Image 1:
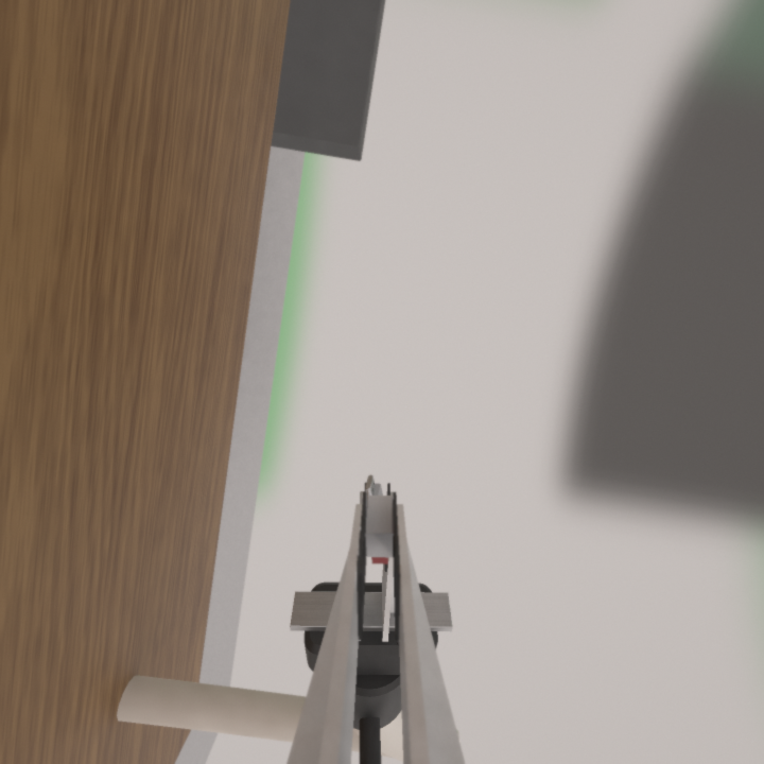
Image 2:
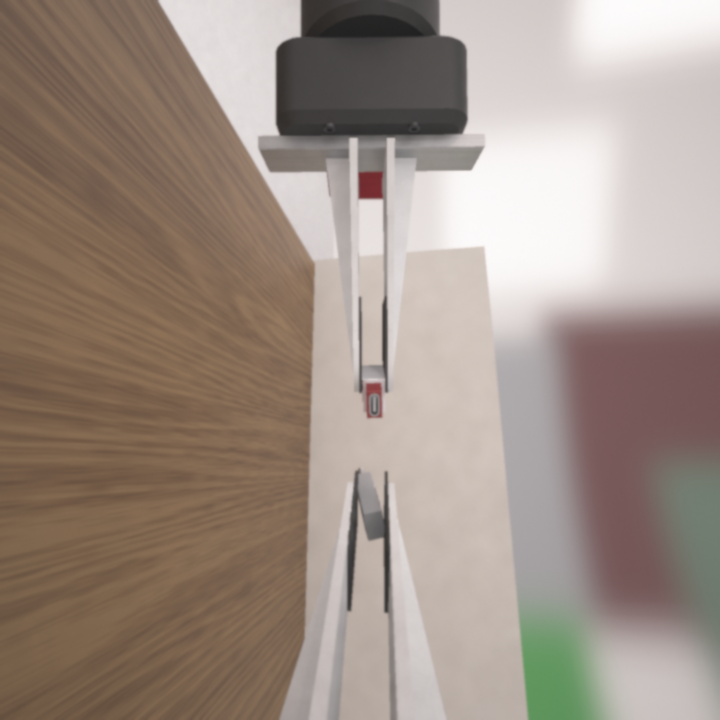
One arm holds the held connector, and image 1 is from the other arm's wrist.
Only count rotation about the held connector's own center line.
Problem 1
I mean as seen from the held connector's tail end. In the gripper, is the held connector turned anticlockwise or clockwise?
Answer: Anticlockwise

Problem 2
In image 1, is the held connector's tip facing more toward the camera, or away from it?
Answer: Toward

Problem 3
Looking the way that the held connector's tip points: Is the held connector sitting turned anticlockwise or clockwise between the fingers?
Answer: Anticlockwise

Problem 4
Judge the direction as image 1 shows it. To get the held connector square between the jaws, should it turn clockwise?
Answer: No
